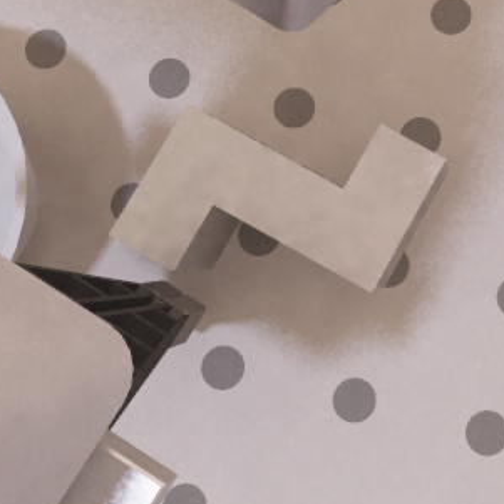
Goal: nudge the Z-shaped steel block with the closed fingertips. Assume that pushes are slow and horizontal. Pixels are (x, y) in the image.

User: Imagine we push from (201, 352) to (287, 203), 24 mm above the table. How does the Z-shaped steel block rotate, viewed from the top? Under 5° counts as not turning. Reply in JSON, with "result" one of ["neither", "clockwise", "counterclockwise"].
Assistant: {"result": "neither"}
